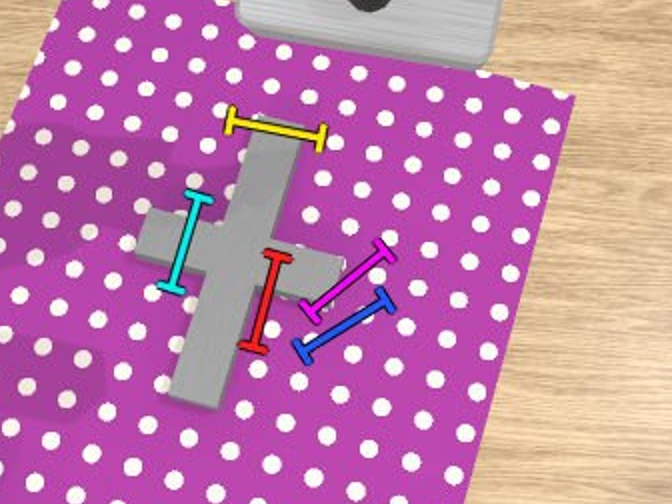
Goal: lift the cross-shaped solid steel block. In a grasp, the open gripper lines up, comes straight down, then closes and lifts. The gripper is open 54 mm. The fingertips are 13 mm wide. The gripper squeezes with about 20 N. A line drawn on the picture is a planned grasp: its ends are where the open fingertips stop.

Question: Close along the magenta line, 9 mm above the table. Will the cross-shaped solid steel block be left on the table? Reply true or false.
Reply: true
